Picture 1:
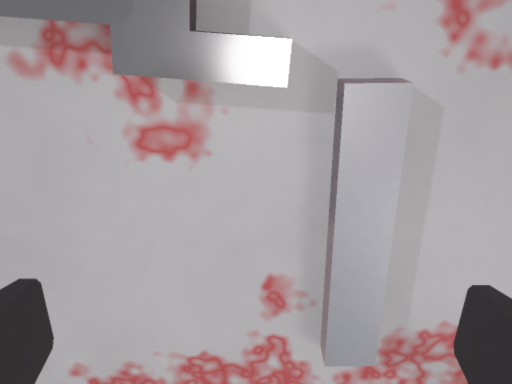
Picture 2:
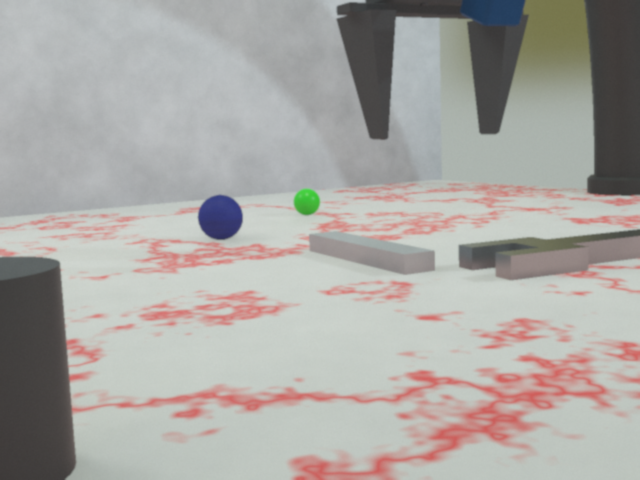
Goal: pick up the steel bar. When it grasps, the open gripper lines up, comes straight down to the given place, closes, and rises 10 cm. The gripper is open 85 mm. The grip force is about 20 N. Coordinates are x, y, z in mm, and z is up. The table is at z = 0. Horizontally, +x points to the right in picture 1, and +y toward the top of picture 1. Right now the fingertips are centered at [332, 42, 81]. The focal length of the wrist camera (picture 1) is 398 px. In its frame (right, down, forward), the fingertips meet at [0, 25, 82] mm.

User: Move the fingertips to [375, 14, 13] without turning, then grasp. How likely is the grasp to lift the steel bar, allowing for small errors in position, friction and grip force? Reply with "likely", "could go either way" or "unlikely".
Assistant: could go either way
